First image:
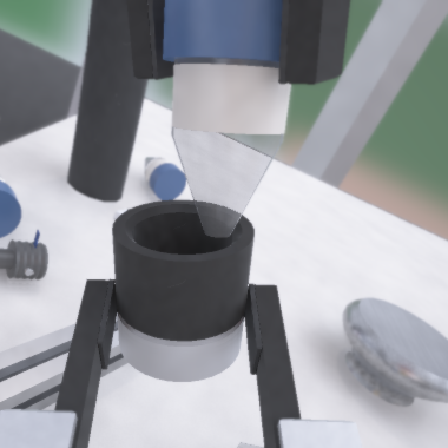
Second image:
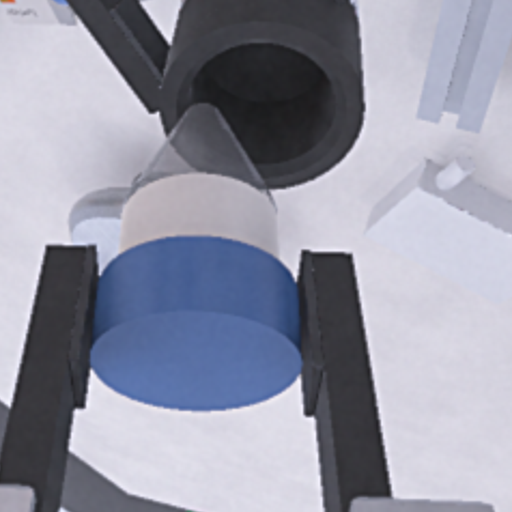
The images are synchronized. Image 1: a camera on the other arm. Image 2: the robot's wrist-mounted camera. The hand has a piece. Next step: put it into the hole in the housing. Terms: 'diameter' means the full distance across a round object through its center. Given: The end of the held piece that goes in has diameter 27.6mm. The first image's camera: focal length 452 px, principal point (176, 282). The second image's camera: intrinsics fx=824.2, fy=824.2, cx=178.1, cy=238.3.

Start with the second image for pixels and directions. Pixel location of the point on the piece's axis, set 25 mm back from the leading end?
(199, 216)
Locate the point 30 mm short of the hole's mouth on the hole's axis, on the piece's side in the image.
(251, 219)
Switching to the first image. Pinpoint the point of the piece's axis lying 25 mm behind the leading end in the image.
(226, 136)
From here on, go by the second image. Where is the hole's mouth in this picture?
(260, 113)
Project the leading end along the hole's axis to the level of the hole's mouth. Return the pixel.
(203, 112)
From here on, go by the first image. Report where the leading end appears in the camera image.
(217, 233)
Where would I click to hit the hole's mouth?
(183, 226)
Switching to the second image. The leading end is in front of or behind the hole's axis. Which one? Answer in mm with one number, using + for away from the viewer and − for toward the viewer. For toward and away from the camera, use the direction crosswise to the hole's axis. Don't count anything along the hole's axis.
1.5
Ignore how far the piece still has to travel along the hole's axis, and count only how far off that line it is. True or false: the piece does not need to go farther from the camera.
True
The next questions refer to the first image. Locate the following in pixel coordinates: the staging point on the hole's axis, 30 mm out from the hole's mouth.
(186, 115)
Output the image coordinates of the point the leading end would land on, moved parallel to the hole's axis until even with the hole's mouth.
(217, 237)
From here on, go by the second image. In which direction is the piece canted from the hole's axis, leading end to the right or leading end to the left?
left
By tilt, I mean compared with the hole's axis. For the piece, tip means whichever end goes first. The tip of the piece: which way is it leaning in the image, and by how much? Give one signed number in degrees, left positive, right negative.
5°
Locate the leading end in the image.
(202, 116)
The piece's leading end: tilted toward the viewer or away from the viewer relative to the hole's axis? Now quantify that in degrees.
8 degrees toward
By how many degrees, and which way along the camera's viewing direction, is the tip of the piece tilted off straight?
8° toward the camera
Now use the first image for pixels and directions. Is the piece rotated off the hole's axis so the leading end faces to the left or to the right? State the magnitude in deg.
1 degree left
